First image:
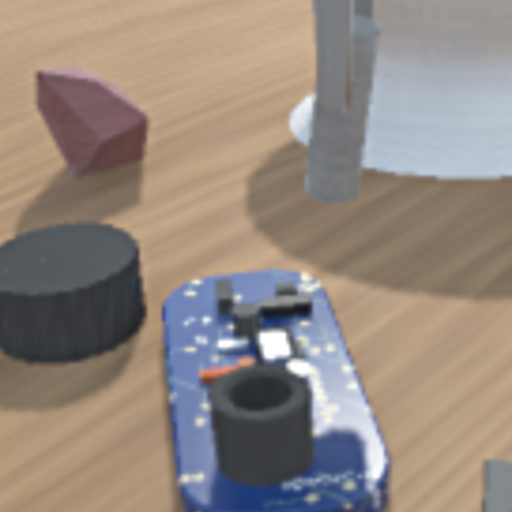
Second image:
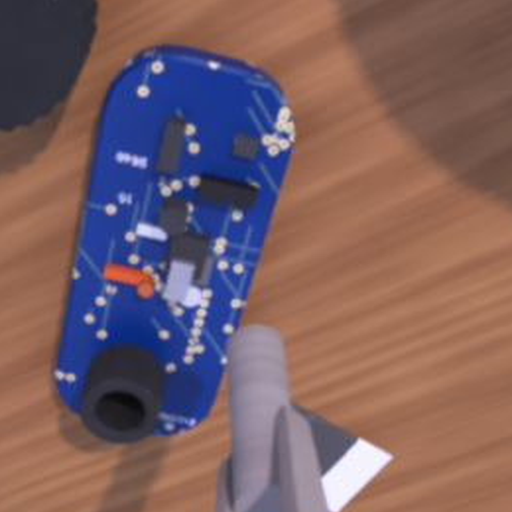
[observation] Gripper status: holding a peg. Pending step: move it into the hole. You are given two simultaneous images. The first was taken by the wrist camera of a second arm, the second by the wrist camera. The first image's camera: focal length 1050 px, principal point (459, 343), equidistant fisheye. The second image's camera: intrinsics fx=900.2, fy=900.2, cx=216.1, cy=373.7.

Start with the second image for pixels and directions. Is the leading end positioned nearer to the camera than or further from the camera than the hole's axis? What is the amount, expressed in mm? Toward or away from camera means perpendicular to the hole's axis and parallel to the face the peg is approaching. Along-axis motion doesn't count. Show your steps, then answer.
The second image: leading end at (254, 346), hole at (119, 413)
The first image: leading end at (331, 189), hole at (259, 389)
Let g be the gap along the axis, d the offset away from the second image's camera, and s the offset to the right in the second image
s ≈ 23.2 mm
In the second image it looks -14.4 mm out along the axis: 0.62 g + 0.78 d - 0.08 s = -14.4
In the first image it looks 34.5 mm out along the axis: 0.84 g - 0.53 d + 0.13 s = 34.5
Solving: g = 18.2 mm, d = -30.6 mm
So: nearer, 30.6 mm
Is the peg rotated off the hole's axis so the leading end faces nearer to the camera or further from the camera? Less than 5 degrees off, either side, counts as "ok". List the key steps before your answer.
Leading end at (254, 346)
30 mm back along its center line: (267, 494)
If it were straight, that would be at (259, 466)
The difference has a component of 30.3 px further from the camera
At about 5.43 px/mm, that's 30.3 / 5.43 = 5.6 mm
Its back end leans asin(5.6 / 30) = 11° that way, so its leading end points nearer to the camera
So: nearer
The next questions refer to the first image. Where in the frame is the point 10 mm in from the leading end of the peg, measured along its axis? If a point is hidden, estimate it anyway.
(337, 140)
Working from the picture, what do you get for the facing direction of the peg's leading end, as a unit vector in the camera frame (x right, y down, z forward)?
[-0.16, 0.76, 0.62]
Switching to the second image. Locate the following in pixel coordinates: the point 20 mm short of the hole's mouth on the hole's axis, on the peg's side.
(108, 481)
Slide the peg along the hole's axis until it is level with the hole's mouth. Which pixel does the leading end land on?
(252, 290)
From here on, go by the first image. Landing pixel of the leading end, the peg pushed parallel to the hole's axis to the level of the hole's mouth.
(334, 280)
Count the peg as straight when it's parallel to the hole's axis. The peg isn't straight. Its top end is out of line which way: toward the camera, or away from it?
toward
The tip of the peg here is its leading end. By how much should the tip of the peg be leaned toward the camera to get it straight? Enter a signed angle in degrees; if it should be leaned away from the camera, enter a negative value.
9°
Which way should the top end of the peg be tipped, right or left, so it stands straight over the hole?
It should be tipped left.
